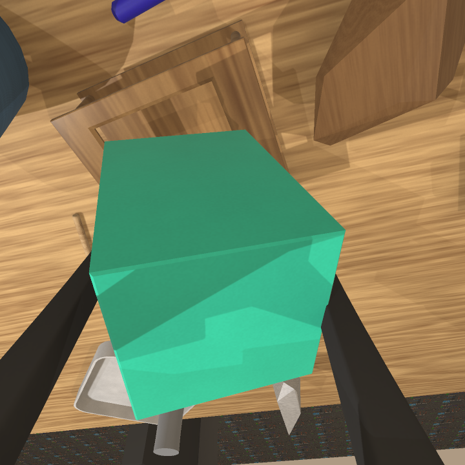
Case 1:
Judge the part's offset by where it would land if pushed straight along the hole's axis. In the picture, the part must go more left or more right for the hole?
More left

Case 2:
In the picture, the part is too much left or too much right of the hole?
Too much right

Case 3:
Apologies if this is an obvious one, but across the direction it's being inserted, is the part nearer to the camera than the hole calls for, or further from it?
nearer

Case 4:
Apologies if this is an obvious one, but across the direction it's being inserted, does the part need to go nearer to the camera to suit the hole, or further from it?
further

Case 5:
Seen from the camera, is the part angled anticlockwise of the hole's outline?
No

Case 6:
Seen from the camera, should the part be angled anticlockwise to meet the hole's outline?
Yes

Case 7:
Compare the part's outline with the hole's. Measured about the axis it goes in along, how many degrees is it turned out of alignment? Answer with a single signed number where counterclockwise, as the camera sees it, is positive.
-22 degrees

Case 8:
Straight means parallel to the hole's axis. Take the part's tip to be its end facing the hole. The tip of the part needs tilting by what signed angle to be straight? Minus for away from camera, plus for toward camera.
+11°

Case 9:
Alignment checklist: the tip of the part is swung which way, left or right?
left

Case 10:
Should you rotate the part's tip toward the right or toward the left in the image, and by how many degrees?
Toward the right, 13°
